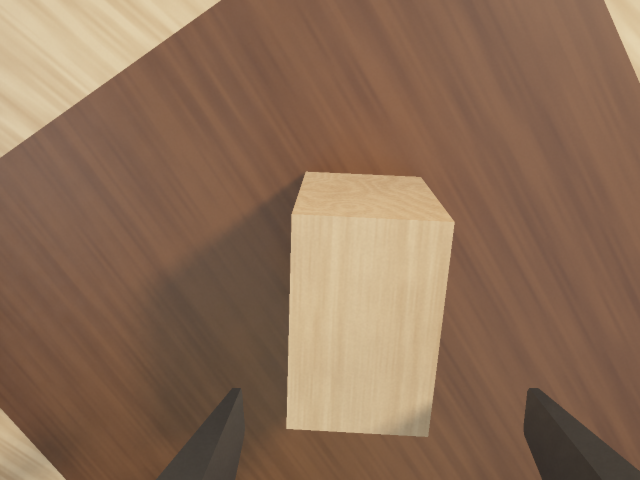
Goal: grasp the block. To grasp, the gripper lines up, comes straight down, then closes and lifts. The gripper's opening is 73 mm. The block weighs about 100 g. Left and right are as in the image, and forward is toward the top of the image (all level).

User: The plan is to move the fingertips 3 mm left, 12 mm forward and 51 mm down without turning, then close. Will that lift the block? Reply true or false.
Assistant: true
